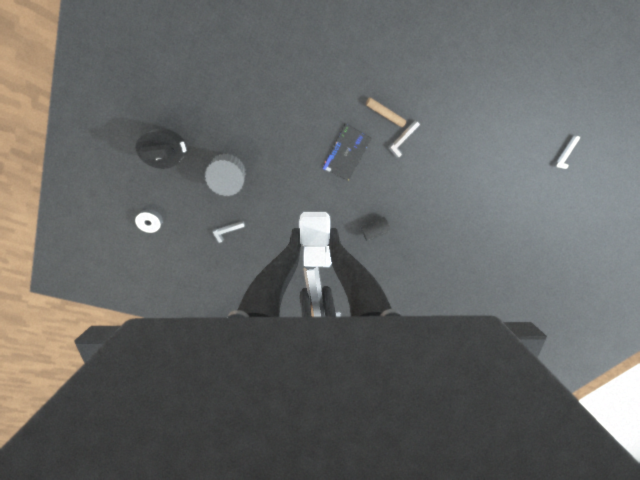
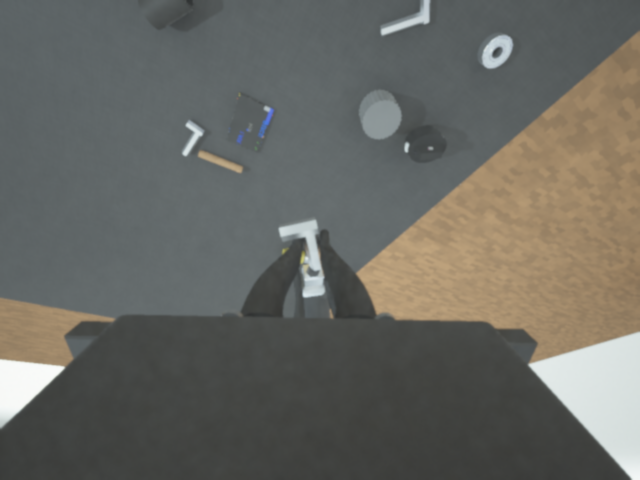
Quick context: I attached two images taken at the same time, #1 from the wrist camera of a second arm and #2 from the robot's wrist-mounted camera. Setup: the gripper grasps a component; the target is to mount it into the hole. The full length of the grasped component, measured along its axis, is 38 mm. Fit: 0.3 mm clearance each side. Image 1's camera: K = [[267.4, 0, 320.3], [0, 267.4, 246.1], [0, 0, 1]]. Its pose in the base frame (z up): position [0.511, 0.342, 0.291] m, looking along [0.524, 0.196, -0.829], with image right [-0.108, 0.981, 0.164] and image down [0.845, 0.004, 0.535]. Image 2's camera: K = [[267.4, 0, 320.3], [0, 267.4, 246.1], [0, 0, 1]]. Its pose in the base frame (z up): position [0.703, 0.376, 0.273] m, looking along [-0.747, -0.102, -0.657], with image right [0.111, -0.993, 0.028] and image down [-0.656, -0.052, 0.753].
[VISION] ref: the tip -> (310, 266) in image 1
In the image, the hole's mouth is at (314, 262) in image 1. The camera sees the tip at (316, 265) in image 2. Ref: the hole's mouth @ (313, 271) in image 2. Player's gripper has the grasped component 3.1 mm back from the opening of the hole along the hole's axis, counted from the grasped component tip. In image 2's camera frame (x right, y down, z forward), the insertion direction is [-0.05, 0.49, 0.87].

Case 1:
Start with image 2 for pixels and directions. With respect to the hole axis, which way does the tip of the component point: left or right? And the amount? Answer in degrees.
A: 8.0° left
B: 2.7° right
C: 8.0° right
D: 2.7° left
C
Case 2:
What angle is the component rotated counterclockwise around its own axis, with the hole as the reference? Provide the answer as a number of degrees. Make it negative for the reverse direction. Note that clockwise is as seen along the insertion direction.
2.1
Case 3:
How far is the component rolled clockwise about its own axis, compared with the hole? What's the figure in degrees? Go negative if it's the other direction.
-2.1
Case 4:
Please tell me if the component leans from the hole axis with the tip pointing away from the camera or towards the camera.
towards
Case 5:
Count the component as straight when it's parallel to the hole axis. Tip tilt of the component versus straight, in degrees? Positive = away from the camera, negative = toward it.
-2.5°
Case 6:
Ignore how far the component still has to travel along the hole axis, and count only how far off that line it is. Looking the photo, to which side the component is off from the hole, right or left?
Right
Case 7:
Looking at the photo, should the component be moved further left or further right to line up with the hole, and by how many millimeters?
Further left, 1.7 mm
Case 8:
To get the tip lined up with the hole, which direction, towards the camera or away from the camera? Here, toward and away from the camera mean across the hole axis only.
towards
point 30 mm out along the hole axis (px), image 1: (315, 314)
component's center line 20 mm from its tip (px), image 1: (315, 299)
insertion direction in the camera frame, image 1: [0.01, -0.93, -0.36]
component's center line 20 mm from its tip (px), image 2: (312, 245)
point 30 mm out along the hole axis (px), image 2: (314, 243)
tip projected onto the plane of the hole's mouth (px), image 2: (316, 267)
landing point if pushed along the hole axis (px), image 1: (310, 261)
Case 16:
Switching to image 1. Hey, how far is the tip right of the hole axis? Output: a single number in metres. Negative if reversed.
-0.0021
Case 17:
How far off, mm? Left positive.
2.1 mm
